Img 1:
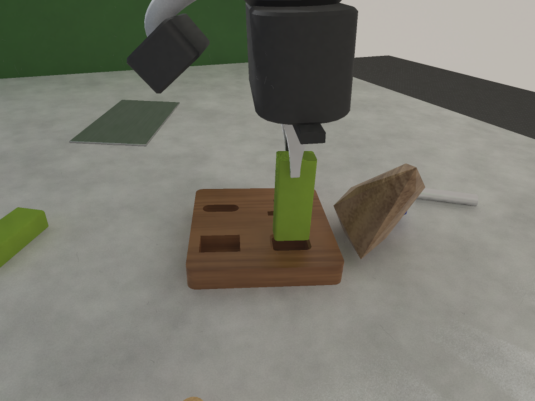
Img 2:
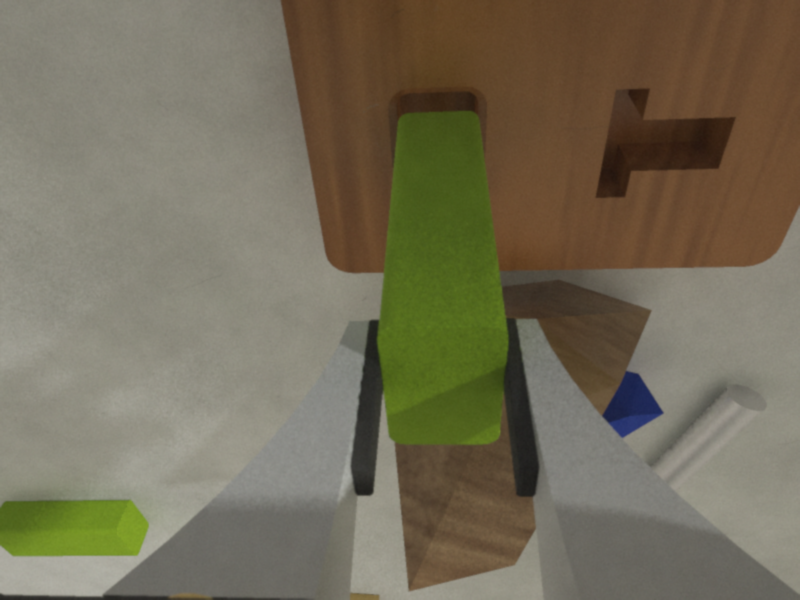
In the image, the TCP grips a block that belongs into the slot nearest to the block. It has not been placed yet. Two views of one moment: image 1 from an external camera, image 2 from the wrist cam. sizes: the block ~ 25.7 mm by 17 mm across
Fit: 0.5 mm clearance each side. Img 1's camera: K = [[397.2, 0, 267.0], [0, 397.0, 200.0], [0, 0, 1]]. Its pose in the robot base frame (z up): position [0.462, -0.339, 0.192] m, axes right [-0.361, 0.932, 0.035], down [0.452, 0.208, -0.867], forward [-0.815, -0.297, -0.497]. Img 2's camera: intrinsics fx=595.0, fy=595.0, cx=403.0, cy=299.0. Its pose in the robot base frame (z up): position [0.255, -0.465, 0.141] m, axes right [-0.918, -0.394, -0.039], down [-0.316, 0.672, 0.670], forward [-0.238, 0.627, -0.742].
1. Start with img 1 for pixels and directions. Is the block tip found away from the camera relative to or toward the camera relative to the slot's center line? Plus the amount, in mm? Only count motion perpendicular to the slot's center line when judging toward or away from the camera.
away, 0.2 mm
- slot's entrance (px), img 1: (290, 241)
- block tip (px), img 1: (290, 233)
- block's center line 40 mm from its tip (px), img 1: (294, 186)
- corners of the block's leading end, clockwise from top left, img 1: (272, 228), (305, 227), (309, 240), (274, 241)
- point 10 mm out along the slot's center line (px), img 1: (290, 230)
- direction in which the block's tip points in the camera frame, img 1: [-0.03, 0.87, 0.49]
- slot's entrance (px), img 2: (438, 152)
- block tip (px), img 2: (439, 167)
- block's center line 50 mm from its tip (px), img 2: (441, 327)
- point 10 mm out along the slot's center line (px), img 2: (438, 174)
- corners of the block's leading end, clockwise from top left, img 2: (397, 113), (479, 110), (476, 215), (403, 217)
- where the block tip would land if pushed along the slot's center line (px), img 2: (439, 152)
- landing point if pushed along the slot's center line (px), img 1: (290, 241)
